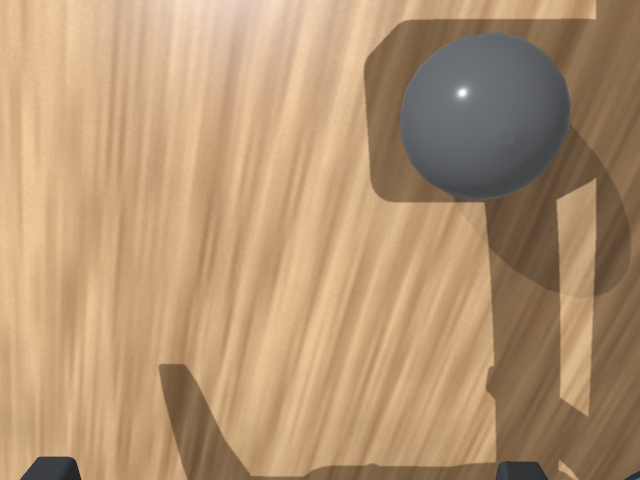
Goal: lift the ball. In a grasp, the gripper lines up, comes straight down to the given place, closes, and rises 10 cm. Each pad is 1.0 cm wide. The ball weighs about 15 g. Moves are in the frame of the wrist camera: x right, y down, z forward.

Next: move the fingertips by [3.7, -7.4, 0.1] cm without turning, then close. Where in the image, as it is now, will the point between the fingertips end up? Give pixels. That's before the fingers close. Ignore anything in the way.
[453, 138]

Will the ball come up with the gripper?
Yes
